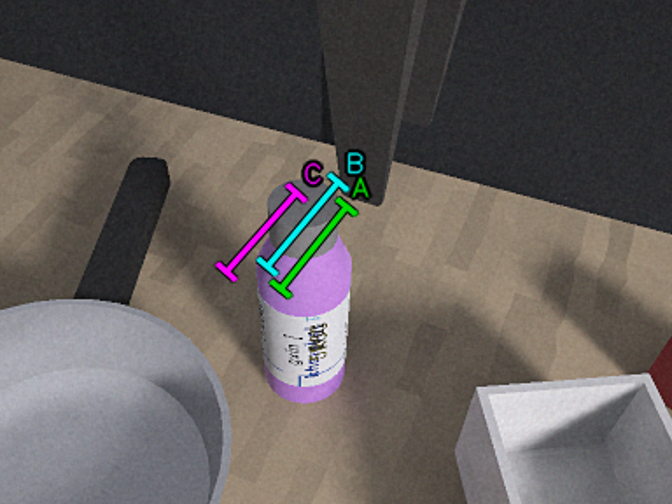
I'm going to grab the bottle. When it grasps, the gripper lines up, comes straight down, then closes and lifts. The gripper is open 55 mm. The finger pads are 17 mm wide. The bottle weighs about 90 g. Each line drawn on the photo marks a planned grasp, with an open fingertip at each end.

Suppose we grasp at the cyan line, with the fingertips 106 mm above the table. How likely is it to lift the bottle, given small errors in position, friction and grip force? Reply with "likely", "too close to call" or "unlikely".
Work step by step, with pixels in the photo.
Open fingertips: (267, 266) and (338, 182)
Way in: clear.
The fingers overlap it by 7 mm from their tips.
Width at the pads: 27 mm
Once gripped, the pads press on it head-on.
Weight: about 90 g
Center of mass: (304, 306), 2 mm horizontally from the middle of where it's gripped
The pads can hold that.
Answer: likely
